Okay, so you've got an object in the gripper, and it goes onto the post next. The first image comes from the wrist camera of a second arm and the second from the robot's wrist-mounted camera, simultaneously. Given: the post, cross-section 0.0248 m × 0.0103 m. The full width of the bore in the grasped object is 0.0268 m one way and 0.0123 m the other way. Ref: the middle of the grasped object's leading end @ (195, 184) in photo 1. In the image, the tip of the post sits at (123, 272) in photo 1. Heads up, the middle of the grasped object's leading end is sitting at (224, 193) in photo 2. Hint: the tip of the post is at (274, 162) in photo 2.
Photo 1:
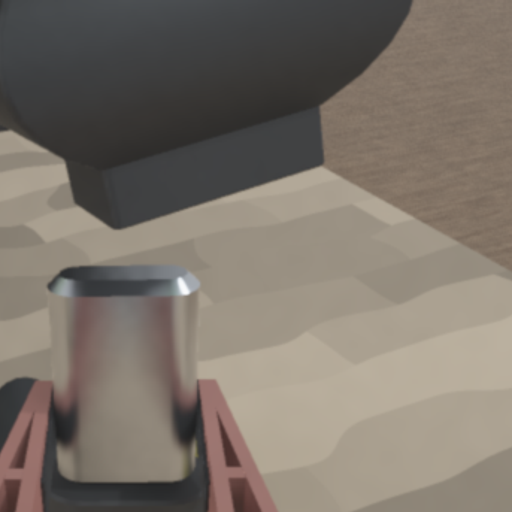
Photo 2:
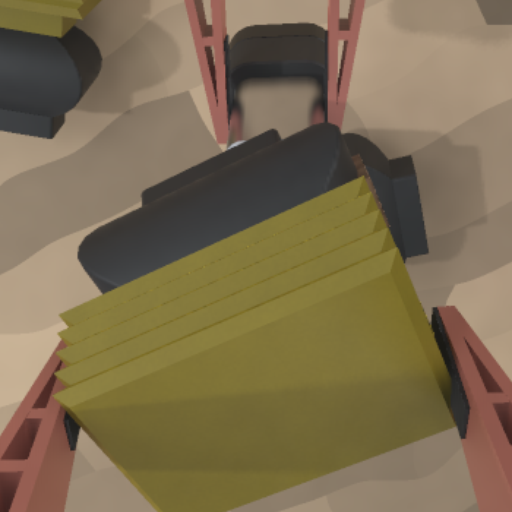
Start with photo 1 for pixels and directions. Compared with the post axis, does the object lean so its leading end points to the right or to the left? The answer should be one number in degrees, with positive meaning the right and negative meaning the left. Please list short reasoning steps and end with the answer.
Leading end at (195, 184)
20 mm back along its center line: (173, 47)
If it were straight, that would be at (199, 44)
The difference has a component of 25.5 px to the left
At about 7.13 px/mm, that's 25.5 / 7.13 = 3.6 mm
Its tail end leans asin(3.6 / 20) = 10° that way, so its leading end points to the right
Answer: 10

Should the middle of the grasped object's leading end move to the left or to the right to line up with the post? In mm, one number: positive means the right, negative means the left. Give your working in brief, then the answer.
Leading end at (195, 184), post at (123, 272)
Gap along the axis ≈ 14.3 mm
Pushed straight on, it lands at (193, 272)
Its miss has a component of 70.4 px to the right
Scale that way ≈ 6.25 px/mm
Offset = 70.4 / 6.25 = 11.3 mm
Answer: -11.3

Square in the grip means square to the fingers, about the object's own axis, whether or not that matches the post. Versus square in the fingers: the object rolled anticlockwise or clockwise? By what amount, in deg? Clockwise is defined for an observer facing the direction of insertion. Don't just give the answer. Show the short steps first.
Across its leading end, its midline runs from (92, 216) to (293, 154)
Square in the fingers, that would run from (86, 206) to (308, 162)
So it's rolled about 21° anticlockwise
Answer: anticlockwise, 21 deg

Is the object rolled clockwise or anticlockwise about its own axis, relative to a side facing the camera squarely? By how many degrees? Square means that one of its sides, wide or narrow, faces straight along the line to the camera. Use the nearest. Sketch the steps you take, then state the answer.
Across its leading end, its midline runs from (92, 216) to (293, 154)
Square to the camera, that would run from (86, 205) to (309, 163)
So it's rolled about 23° anticlockwise
Answer: anticlockwise, 23 deg

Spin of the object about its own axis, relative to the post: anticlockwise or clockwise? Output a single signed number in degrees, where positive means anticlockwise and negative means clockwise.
21

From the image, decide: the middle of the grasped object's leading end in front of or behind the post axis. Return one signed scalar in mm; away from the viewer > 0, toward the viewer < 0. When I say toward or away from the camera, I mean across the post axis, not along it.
-0.2
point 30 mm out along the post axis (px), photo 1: (119, 77)
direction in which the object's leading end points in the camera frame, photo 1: [0.20, 0.87, 0.45]
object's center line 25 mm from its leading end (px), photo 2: (237, 255)
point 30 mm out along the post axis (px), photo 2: (271, 233)
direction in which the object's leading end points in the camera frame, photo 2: [-0.08, -0.64, 0.76]
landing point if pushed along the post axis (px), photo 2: (228, 161)
